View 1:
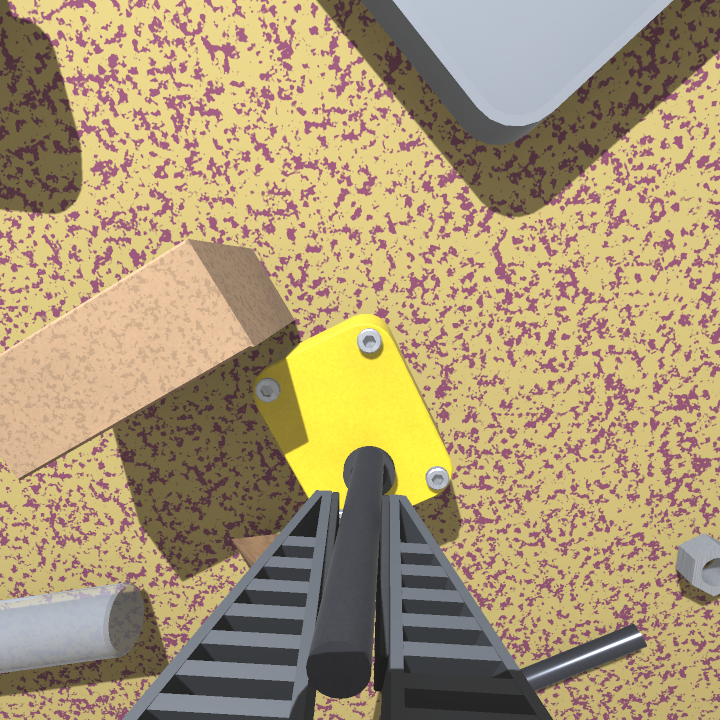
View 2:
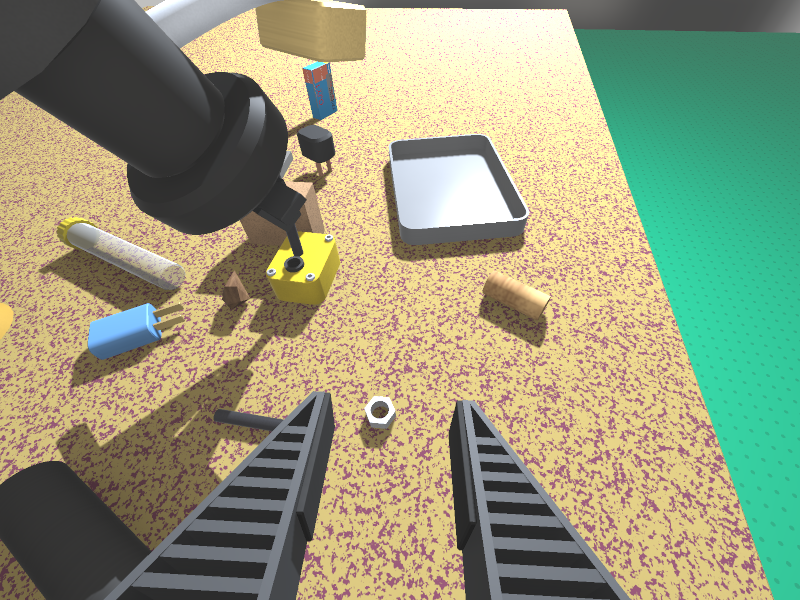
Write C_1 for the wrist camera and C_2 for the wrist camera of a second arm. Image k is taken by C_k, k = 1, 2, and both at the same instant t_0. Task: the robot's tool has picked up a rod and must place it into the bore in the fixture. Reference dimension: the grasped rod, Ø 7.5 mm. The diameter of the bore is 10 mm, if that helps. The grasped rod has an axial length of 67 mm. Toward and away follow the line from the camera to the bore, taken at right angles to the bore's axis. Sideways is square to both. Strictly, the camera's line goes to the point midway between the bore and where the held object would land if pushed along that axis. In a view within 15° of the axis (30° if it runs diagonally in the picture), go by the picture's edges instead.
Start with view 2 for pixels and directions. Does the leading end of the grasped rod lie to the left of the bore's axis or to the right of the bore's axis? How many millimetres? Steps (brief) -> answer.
Tip at (298, 253), bore at (293, 262)
Gap along the axis ≈ 4.5 mm
Pushed straight in, it lands at (300, 257)
Its miss has a component of 7.7 px to the right
Scale that way ≈ 1.39 px/mm
Offset = 7.7 / 1.39 = 5.5 mm
=> right, 5.5 mm
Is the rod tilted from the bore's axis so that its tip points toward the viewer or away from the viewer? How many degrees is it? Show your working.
Tip at (298, 253)
10 mm back along its center line: (295, 242)
If it were straight, that would be at (294, 243)
The difference has a component of 0.6 px away from the viewer
At about 0.9 px/mm, that's 0.6 / 0.9 = 0.7 mm
Its back end leans asin(0.7 / 10) = 4° that way, so its tip points toward the viewer
=> toward, 4°
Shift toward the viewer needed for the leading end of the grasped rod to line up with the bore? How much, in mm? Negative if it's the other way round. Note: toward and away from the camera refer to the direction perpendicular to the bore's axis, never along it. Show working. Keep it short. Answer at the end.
View 2: tip at (298, 253), bore at (293, 262)
View 1: tip at (369, 460), bore at (369, 475)
Let g be the gap along the axis, d the offset away from view 2's camera, and s the offset to the right in view 2
s ≈ 5.5 mm
In view 2 it looks 5.3 mm out along the axis: 0.75 g + 0.66 d - 0.01 s = 5.3
In view 1 it looks 0.0 mm across the axis (right is positive): -0.88 d + 0.47 s = 0.0
Solving: g = 4.6 mm, d = 2.9 mm
=> 2.9
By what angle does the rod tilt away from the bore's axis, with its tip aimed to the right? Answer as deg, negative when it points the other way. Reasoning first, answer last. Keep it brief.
Tip at (298, 253)
10 mm back along its center line: (295, 242)
If it were straight, that would be at (294, 243)
The difference has a component of 0.4 px to the right
At about 1.44 px/mm, that's 0.4 / 1.44 = 0.3 mm
Its back end leans asin(0.3 / 10) = 2° that way, so its tip points to the left
=> -2
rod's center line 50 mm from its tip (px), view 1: (351, 580)
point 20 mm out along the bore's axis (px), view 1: (368, 514)
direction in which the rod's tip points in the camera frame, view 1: [0.05, -0.16, 0.99]
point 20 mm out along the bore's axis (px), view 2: (285, 242)
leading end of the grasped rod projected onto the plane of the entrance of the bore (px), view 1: (369, 453)
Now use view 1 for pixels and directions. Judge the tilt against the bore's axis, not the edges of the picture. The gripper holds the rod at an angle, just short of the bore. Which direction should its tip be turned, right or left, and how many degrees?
Left, 3 degrees
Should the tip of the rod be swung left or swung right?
It should be swung left.
